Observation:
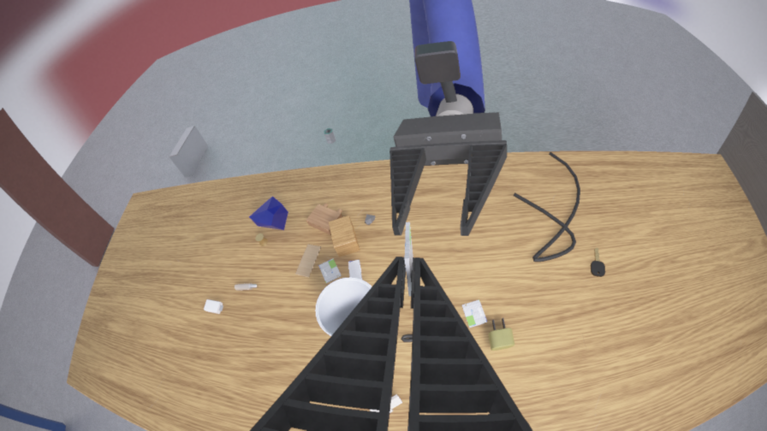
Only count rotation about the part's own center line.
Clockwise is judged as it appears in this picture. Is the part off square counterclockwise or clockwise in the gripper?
counterclockwise
